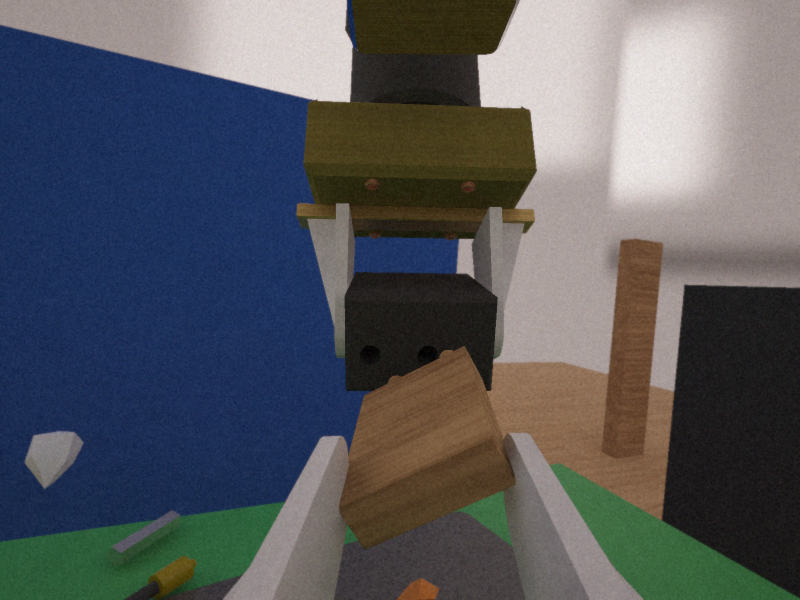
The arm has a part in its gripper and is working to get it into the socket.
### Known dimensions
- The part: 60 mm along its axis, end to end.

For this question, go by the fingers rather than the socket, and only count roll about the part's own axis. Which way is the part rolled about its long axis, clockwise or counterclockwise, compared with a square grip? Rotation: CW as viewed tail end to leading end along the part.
counterclockwise
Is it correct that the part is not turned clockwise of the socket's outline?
Yes
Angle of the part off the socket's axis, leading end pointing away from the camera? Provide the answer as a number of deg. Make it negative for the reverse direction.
-1
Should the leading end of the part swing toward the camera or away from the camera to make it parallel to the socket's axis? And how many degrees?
1° away
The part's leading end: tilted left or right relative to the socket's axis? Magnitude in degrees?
4° right
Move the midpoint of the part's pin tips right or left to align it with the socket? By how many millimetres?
7 mm left
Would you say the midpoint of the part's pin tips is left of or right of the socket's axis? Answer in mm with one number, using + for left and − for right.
-7
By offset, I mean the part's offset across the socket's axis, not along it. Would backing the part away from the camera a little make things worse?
Yes
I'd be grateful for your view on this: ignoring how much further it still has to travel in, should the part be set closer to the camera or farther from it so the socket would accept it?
closer
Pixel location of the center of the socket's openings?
(399, 355)
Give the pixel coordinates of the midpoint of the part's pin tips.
(422, 370)
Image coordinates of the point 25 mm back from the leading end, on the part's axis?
(423, 406)
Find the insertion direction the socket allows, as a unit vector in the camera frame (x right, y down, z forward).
[-0.05, -0.22, 0.98]
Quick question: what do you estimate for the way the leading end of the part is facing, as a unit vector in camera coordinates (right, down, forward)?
[0.03, -0.25, 0.97]
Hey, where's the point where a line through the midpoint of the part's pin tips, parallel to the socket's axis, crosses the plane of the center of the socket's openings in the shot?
(421, 367)
